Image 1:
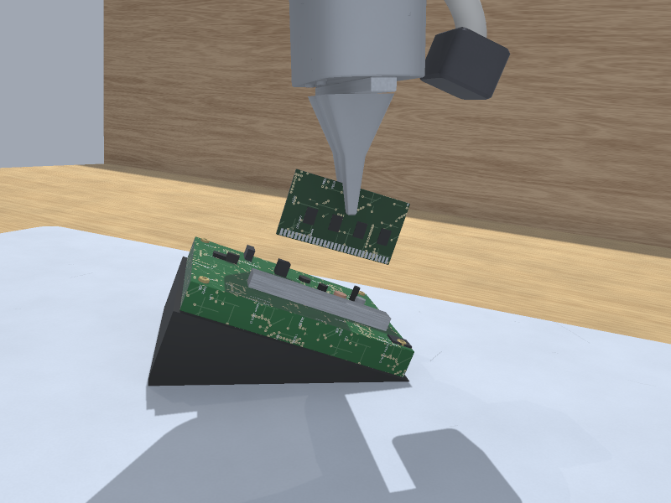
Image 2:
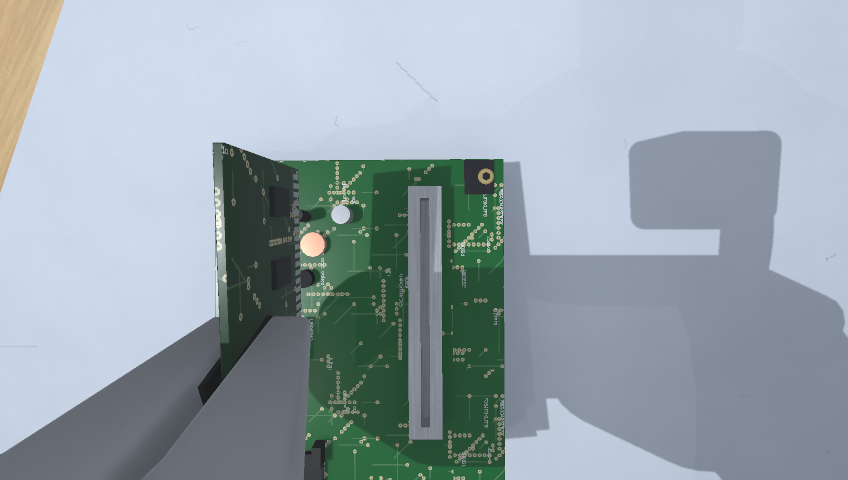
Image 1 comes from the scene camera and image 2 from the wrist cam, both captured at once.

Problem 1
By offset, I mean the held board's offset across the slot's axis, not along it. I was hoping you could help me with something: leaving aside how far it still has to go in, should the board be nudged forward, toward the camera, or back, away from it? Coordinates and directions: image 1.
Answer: forward
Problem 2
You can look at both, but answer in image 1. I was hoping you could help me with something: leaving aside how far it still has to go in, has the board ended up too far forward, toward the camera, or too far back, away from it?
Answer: back
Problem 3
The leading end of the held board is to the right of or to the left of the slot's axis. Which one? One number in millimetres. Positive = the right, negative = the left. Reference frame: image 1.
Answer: -3
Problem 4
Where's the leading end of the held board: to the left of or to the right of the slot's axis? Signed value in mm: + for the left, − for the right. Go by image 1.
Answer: +3
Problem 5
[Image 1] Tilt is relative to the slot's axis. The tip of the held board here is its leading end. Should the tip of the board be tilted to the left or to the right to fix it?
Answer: The tip should be tilted to the left.
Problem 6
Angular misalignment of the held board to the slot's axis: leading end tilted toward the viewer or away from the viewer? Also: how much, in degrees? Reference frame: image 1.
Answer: 3.2° away
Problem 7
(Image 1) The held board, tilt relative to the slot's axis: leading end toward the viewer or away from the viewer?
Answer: Away
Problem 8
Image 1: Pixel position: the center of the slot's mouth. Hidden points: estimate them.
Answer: (323, 293)
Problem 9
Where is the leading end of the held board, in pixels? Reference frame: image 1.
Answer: (333, 249)
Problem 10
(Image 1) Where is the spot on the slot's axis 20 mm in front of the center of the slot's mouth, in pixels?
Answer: (338, 256)
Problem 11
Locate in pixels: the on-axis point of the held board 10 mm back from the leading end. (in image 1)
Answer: (339, 232)
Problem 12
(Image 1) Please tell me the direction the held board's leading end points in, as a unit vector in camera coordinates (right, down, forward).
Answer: [-0.31, 0.93, 0.19]
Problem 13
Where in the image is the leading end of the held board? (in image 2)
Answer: (298, 304)
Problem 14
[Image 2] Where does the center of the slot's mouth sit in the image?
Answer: (425, 312)
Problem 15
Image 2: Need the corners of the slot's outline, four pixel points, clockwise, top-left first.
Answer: (420, 199), (429, 198), (430, 426), (421, 426)
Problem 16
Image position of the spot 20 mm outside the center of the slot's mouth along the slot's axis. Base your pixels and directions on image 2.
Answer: (424, 328)
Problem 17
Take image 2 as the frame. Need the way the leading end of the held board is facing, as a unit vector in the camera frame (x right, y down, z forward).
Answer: [-0.02, -0.07, 1.00]
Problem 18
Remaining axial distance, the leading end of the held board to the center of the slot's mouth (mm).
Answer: 17 mm
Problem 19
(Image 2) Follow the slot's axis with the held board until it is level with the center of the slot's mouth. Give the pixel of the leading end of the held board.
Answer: (318, 294)
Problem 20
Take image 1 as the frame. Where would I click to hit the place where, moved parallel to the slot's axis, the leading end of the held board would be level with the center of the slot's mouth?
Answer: (321, 279)
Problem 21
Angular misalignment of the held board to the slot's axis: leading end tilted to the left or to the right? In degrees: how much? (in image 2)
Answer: 2.1° left
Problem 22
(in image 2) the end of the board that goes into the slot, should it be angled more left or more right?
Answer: right
